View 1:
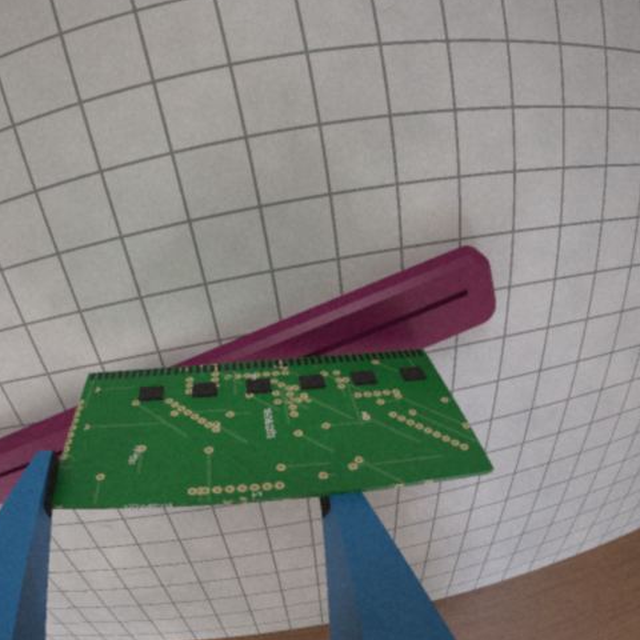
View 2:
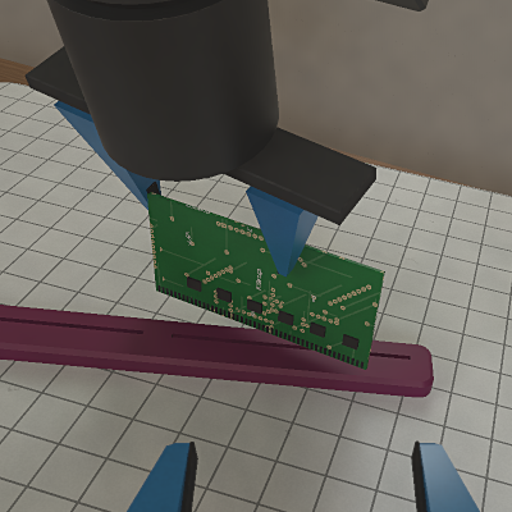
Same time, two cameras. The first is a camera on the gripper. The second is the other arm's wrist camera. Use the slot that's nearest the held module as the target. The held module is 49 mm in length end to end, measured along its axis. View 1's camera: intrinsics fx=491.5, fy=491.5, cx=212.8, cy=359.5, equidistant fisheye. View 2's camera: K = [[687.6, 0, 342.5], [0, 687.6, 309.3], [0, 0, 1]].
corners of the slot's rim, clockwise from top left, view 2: (177, 334), (405, 355), (405, 359), (176, 337)
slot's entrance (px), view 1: (314, 354)
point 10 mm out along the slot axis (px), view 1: (320, 375)
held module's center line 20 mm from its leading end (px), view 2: (259, 291)
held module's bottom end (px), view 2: (257, 328)
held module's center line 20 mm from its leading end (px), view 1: (265, 408)
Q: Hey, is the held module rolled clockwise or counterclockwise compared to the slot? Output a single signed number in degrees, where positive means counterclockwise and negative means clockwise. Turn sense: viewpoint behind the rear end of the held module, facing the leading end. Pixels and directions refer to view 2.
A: -21
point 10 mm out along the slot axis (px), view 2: (293, 328)
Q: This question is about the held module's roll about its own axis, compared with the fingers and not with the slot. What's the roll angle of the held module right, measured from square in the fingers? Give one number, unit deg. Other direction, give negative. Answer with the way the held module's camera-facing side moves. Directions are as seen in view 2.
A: 7
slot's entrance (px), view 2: (292, 346)
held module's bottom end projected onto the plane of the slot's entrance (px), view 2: (257, 332)
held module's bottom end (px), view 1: (259, 362)
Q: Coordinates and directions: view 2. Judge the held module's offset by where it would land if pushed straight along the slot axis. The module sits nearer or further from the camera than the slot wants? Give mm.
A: Further, 7.3 mm.
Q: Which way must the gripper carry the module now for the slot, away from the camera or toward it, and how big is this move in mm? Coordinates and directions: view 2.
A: Toward the camera, 7.3 mm.
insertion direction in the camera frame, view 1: [-0.01, -0.56, 0.83]
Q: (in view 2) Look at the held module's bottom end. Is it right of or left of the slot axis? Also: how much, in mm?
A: 14.5 mm left
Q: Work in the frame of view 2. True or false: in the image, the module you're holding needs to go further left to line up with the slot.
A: False
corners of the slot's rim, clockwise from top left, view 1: (168, 409), (460, 291), (462, 297), (171, 413)
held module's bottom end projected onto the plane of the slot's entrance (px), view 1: (258, 357)
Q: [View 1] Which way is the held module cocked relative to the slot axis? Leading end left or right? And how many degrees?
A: 0 degrees
